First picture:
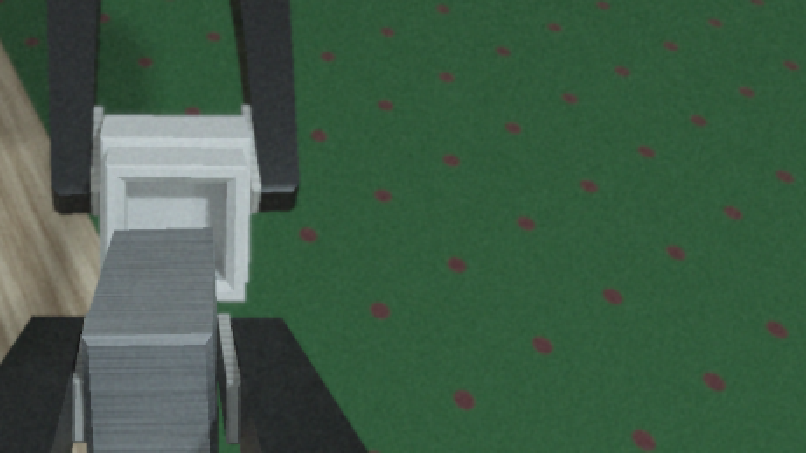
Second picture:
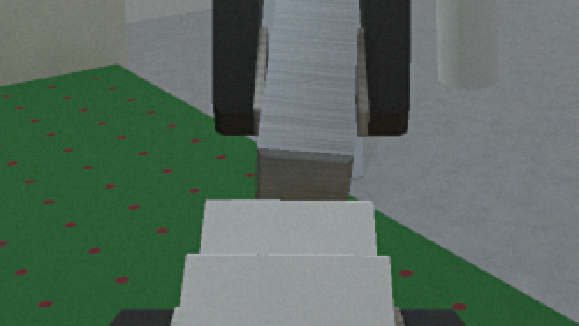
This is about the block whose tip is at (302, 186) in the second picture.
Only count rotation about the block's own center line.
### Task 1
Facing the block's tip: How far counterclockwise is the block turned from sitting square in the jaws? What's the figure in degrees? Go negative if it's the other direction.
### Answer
-3

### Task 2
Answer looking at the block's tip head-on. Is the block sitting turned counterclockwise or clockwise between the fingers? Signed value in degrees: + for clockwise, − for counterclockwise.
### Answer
3

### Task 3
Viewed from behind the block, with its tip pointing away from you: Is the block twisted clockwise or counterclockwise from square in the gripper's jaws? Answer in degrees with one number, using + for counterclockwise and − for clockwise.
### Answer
3

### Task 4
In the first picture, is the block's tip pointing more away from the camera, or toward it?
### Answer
away

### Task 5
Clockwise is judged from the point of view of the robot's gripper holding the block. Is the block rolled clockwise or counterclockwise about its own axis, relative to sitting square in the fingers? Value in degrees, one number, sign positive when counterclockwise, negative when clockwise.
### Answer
3
